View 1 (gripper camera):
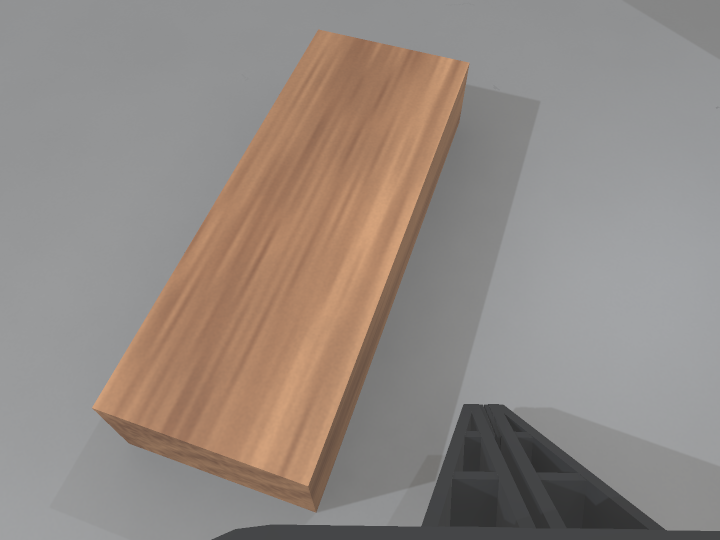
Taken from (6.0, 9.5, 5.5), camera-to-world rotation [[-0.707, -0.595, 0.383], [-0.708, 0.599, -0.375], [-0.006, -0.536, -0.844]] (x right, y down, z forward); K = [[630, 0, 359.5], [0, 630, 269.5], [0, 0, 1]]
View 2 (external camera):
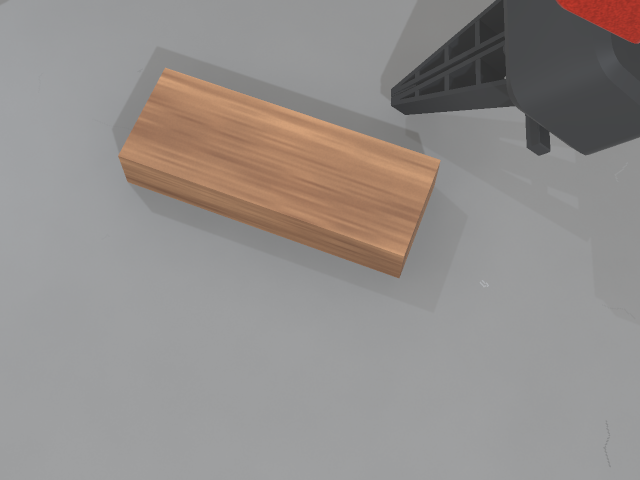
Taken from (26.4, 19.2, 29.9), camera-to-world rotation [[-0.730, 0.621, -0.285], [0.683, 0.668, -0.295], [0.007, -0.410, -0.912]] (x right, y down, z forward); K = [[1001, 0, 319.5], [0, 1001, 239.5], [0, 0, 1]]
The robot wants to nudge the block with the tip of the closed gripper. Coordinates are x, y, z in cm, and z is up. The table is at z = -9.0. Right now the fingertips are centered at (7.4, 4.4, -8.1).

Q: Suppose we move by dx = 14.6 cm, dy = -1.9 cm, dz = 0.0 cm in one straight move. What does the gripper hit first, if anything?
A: The block
